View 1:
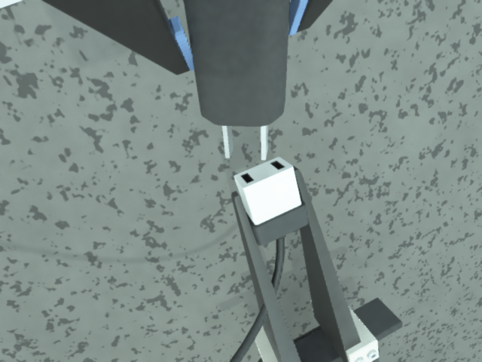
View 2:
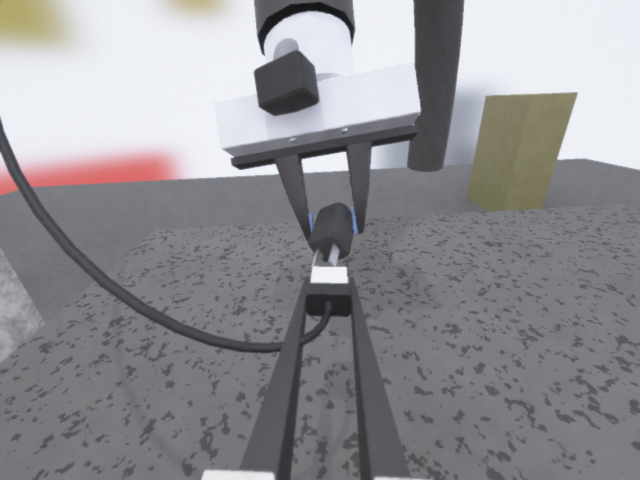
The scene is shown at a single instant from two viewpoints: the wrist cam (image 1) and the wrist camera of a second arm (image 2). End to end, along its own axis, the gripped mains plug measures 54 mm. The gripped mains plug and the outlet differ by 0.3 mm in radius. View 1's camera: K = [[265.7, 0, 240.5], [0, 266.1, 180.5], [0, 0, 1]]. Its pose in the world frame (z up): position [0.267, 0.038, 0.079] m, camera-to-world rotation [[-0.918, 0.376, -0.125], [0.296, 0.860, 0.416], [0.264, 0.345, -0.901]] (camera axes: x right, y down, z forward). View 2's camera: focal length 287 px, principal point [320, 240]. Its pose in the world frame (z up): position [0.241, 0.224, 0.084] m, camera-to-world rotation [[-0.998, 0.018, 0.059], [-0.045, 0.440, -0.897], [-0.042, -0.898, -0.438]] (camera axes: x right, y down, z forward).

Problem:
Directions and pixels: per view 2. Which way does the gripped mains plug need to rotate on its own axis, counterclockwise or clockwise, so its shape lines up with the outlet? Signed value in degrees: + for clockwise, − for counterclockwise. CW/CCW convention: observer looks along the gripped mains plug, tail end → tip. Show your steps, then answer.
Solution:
Across its tip, its midline runs from [314, 269] to [332, 264]
Matched to the outlet, that would run from [312, 265] to [334, 268]
So it's rolled about 30° clockwise
Answer: -30
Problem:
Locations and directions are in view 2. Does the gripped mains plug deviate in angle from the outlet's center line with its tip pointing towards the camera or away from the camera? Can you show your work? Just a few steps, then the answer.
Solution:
Tip at [323, 266]
50 mm back along its center line: [336, 219]
If it were straight, that would be at [325, 230]
The difference has a component of 12.5 px towards the camera
At about 1.18 px/mm, that's 12.5 / 1.18 = 10.6 mm
Its tail end leans asin(10.6 / 50) = 12° that way, so its tip points away from the camera
Answer: away
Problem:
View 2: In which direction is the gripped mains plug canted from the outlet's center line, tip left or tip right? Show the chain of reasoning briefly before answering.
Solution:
Tip at [323, 266]
50 mm back along its center line: [336, 219]
If it were straight, that would be at [325, 230]
The difference has a component of 10.5 px right
At about 1.31 px/mm, that's 10.5 / 1.31 = 8.0 mm
Its tail end leans asin(8.0 / 50) = 9° that way, so its tip points left
Answer: left
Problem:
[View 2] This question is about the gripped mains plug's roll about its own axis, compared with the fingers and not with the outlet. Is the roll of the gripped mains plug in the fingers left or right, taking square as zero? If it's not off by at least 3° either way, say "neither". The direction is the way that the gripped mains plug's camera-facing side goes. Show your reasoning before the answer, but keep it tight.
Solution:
Across its tip, its midline runs from [314, 269] to [332, 264]
Square in the fingers, that would run from [312, 266] to [334, 267]
So it's rolled about 22° left
Answer: left
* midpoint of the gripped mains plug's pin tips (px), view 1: [246, 155]
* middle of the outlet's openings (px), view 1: [262, 171]
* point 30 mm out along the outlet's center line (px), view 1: [239, 92]
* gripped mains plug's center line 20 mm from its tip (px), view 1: [244, 100]
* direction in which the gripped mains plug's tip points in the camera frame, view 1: [0.05, 0.80, 0.60]
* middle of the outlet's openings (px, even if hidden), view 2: [329, 275]
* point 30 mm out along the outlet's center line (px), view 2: [330, 249]
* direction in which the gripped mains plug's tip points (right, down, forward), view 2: [-0.21, 0.65, -0.73]
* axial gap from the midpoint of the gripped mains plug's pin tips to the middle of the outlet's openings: 8.6 mm
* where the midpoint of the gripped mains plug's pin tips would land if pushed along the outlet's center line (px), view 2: [322, 275]
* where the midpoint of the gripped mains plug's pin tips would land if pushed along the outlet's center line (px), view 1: [253, 175]
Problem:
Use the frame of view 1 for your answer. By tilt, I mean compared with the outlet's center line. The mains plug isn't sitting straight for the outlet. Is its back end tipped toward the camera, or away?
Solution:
Toward
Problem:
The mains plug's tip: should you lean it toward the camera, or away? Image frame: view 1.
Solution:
toward
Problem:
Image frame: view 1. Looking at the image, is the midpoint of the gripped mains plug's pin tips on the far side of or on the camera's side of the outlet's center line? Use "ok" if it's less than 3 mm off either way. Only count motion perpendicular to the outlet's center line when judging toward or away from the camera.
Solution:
ok
